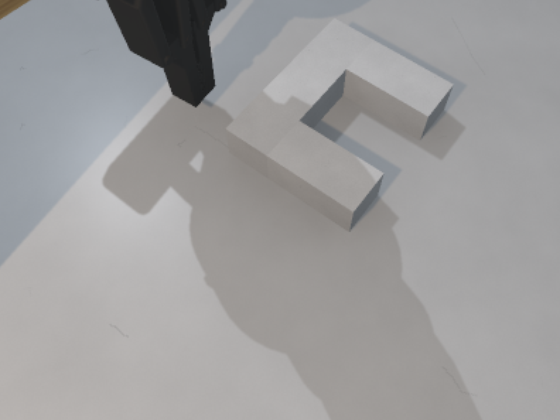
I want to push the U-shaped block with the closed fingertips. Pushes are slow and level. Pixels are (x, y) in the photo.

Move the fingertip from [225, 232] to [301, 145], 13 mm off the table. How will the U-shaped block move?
It slides along with almost no turn.
